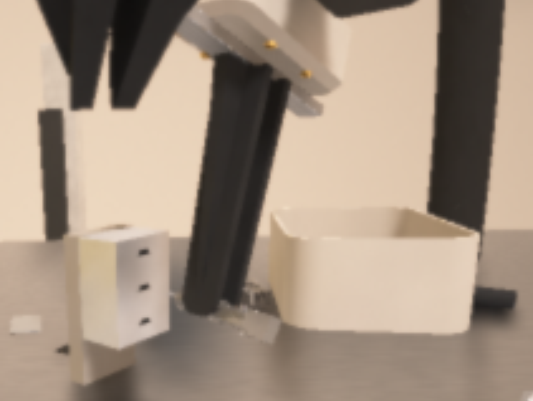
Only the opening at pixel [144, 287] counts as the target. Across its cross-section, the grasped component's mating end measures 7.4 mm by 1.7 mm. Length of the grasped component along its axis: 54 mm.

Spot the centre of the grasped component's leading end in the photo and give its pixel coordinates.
(171, 294)

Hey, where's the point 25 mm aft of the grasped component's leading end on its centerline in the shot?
(214, 309)

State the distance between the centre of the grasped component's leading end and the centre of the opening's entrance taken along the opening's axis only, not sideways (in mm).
12.1 mm

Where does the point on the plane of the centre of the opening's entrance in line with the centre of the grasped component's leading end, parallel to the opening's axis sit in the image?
(152, 290)

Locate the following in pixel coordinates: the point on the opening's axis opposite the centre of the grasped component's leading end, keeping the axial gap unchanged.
(163, 291)

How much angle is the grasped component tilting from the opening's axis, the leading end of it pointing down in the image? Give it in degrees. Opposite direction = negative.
-7

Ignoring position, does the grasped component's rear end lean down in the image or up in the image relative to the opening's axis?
down

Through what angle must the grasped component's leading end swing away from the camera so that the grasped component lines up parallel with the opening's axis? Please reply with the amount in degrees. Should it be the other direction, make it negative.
3

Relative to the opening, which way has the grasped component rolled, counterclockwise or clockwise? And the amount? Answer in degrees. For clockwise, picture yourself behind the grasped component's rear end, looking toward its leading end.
Hard to tell from this view: probably between 58° clockwise and 5° counterclockwise. I'd look again from closer, or from another side.

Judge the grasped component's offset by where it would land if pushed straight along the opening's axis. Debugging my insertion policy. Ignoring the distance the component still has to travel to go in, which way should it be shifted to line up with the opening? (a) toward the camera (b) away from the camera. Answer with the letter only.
a

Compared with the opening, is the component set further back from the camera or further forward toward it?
Further back
